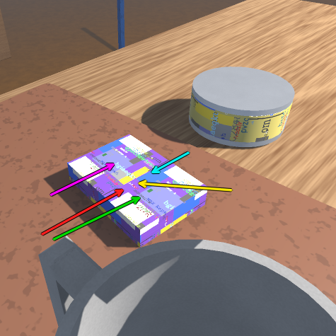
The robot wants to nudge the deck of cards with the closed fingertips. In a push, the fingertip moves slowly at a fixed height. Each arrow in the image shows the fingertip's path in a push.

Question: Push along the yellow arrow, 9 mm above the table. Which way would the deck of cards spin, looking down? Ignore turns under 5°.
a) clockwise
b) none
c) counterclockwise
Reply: a
